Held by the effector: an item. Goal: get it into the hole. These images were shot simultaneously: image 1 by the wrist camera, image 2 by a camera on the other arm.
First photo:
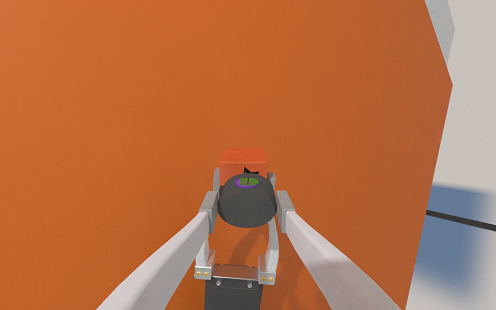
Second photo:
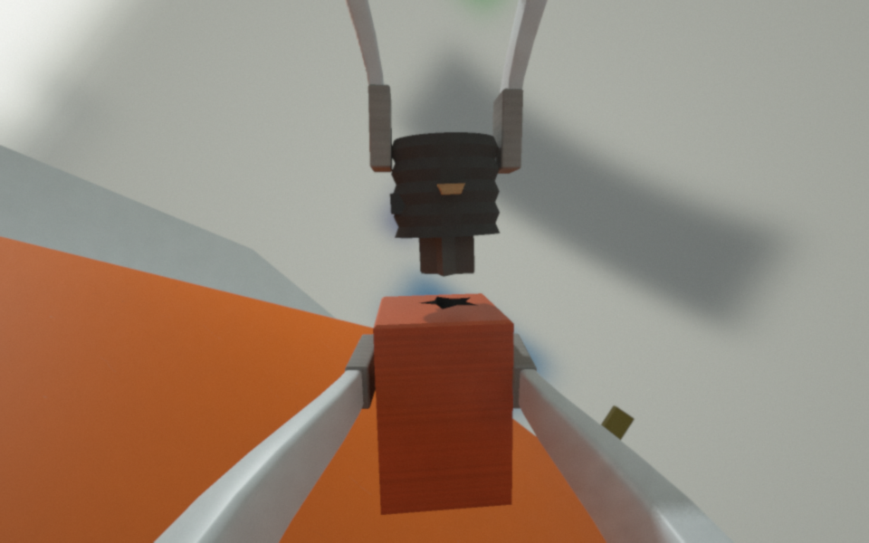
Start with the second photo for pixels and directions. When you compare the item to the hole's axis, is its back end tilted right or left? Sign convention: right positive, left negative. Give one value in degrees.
-1.3
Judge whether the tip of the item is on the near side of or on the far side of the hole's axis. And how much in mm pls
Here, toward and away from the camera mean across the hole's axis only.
0.1 mm to the far side
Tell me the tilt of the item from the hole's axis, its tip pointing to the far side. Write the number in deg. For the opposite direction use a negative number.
0.3
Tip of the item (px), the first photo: (248, 183)
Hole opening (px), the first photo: (248, 178)
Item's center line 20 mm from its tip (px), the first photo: (248, 193)
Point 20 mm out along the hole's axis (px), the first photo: (248, 187)
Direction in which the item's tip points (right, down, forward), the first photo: [0.03, -0.23, 0.97]
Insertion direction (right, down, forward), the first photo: [0.01, -0.23, 0.97]
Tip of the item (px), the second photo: (448, 272)
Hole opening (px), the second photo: (449, 302)
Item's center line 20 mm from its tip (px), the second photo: (446, 216)
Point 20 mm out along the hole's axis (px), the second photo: (448, 247)
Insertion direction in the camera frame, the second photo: [0.02, 0.99, 0.14]
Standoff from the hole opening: 10.9 mm
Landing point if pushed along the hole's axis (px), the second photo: (449, 301)
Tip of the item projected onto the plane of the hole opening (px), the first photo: (248, 178)
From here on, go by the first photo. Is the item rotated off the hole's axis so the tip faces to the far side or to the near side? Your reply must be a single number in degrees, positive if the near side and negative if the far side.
0.2
